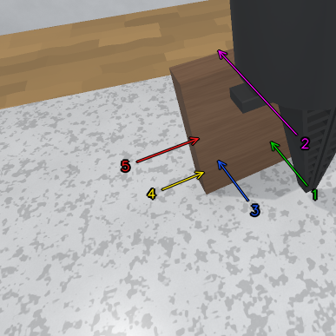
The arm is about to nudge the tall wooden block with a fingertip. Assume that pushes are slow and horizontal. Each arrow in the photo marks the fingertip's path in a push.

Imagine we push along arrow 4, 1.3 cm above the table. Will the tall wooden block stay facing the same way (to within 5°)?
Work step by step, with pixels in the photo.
The push goes from (162, 189) to (203, 172).
In the photo, it goes mostly right.
The center of mass is at (243, 120). Projected to the push's height, it's at (246, 154).
The push's line passes through the center of mass.
Pushing right, through the center of mass, slides it with almost no turn.
Answer: Yes
